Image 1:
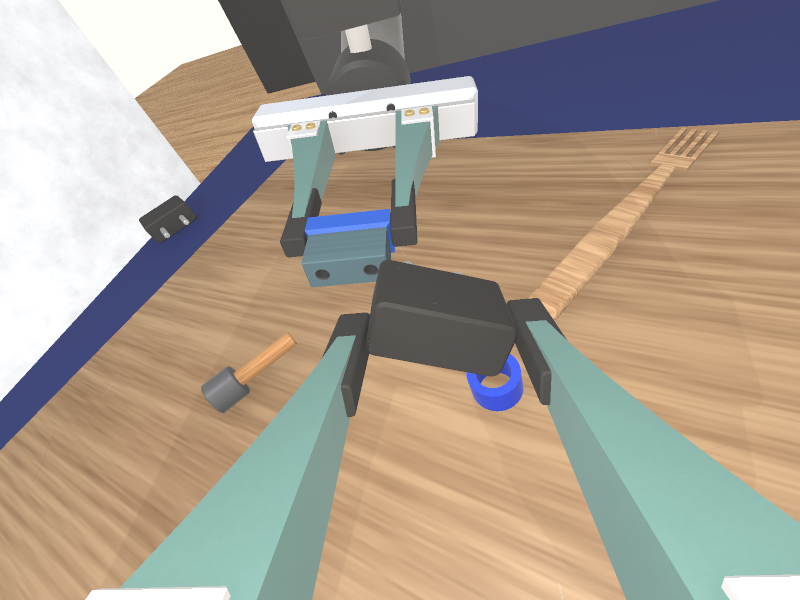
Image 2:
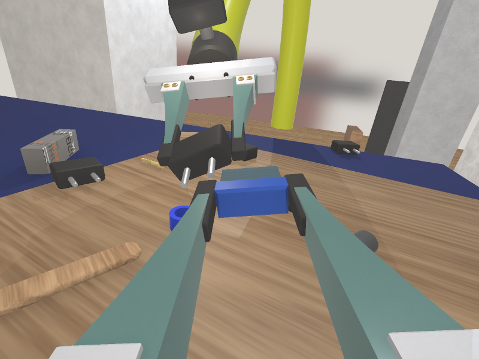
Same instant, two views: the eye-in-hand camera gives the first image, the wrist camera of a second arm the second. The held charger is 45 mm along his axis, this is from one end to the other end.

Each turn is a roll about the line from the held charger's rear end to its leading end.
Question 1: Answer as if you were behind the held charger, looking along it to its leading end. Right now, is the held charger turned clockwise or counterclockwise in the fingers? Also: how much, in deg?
Clockwise, 19°
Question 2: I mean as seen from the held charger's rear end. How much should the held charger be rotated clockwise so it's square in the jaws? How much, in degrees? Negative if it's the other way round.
-19
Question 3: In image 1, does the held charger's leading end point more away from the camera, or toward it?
Away
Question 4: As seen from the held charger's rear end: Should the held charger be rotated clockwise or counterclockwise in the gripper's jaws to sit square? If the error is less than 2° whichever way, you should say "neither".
Counterclockwise
